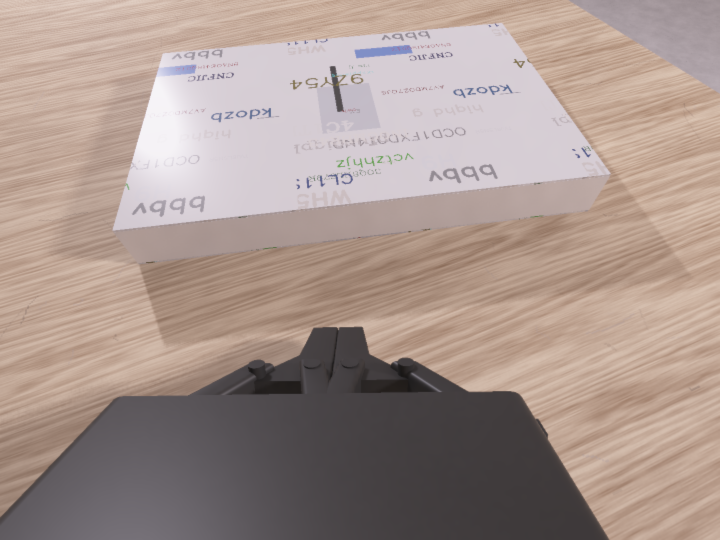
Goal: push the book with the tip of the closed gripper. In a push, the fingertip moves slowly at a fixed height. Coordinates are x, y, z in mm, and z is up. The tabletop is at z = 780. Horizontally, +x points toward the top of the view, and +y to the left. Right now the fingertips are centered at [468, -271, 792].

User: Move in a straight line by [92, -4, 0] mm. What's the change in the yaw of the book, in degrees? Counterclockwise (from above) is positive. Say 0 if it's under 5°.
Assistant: 0

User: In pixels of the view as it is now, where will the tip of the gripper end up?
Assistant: [353, 161]
